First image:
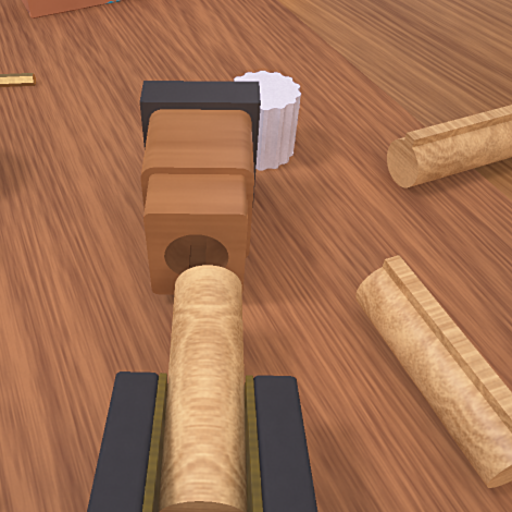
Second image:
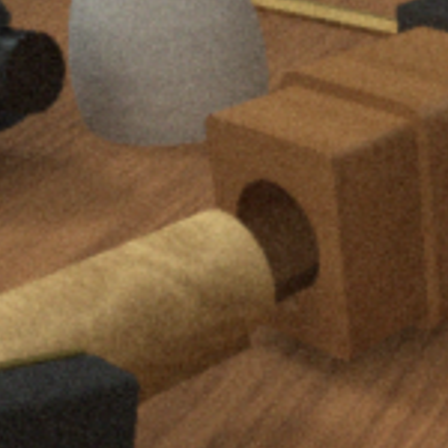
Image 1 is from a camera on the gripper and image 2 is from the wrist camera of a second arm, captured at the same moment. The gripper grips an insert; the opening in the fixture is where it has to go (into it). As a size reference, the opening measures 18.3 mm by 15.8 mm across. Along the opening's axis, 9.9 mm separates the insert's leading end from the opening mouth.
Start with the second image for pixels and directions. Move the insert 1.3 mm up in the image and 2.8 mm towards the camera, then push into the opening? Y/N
No. That move goes the wrong way. Move the insert 1.3 mm up in the image and 2.8 mm away from the camera. Then guide it straight in.
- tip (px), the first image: [208, 287]
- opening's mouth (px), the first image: [196, 257]
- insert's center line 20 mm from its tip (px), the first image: [206, 360]
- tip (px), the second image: [231, 270]
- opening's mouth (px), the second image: [277, 237]
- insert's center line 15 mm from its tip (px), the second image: [126, 317]
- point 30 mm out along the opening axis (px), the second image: [70, 330]
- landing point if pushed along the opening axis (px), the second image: [293, 241]
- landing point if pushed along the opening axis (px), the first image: [209, 256]
